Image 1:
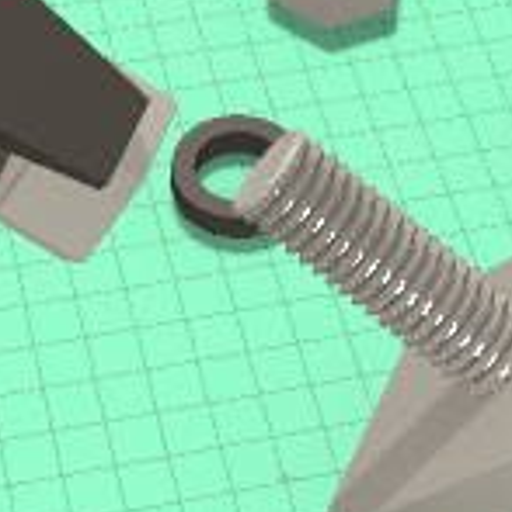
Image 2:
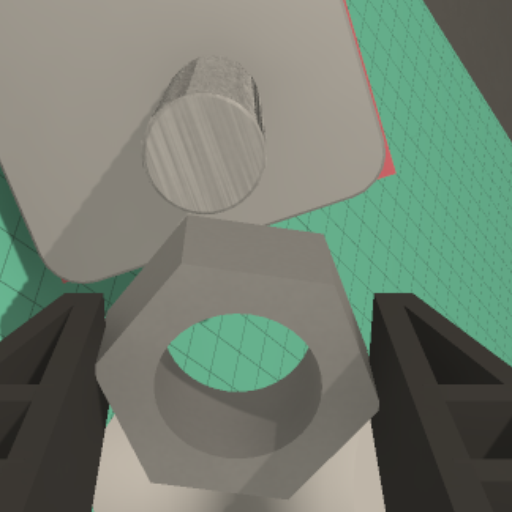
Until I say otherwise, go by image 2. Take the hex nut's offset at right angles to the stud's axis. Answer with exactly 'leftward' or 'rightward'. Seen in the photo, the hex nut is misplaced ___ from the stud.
rightward
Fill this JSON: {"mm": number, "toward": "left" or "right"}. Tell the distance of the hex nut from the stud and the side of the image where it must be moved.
{"mm": 4, "toward": "left"}
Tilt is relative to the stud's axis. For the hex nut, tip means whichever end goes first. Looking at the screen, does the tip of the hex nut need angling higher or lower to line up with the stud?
Lower
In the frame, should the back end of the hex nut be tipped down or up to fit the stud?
up
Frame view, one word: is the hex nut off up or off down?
down
